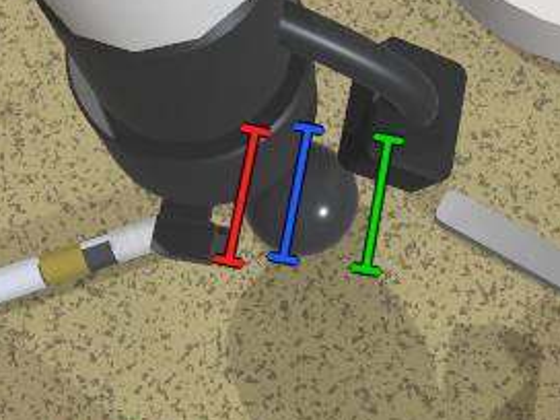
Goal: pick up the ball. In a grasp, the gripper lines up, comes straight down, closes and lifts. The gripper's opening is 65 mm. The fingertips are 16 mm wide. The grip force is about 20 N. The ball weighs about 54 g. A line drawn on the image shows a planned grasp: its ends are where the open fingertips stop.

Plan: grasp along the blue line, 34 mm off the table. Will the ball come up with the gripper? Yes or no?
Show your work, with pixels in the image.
Open fingertips: (283, 258) and (308, 128)
Way in: clear.
The fingers overlap it by 21 mm from their tips.
Width at the pads: 53 mm
Once gripped, the pads press on it about 10° from head-on.
Weight: about 54 g
Center of mass: (300, 198), 2 mm horizontally from the middle of where it's gripped
The pads can hold that.
Answer: Yes
